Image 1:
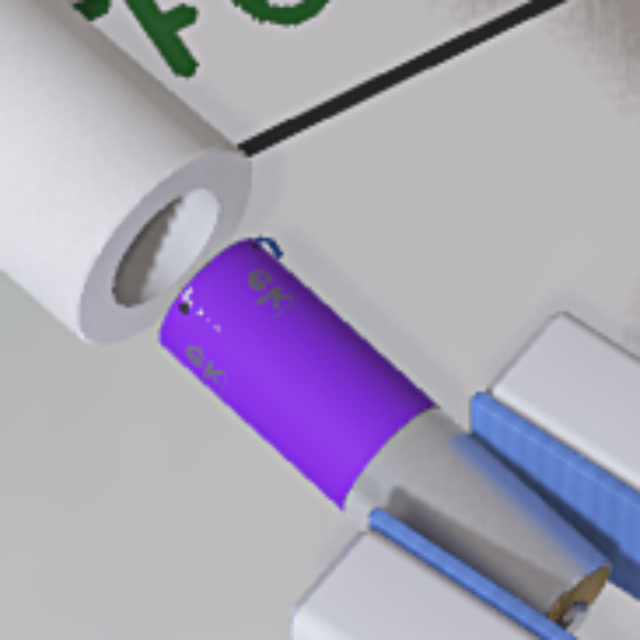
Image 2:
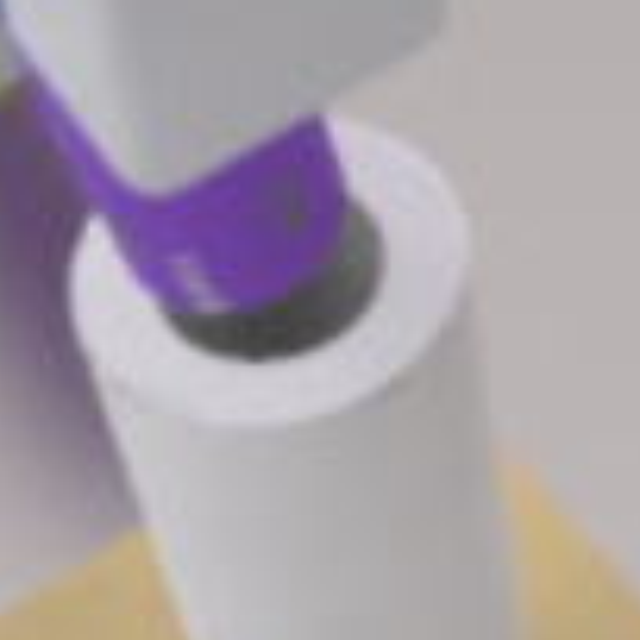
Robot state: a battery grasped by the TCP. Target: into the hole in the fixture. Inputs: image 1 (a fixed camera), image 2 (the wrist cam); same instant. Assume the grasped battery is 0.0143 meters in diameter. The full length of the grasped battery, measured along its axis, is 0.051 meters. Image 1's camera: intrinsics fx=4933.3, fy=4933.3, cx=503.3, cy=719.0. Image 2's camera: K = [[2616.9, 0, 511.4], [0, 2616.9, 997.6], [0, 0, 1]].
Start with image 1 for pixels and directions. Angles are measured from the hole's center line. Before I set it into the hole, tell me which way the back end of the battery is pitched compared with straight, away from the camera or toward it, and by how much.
Away from the camera by 7°
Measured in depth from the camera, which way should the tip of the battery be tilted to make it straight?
Away from the camera
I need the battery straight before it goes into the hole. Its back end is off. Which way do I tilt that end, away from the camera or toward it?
Toward the camera.
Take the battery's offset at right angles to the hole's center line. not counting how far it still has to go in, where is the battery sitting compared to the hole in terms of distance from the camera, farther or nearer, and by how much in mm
farther, 1 mm
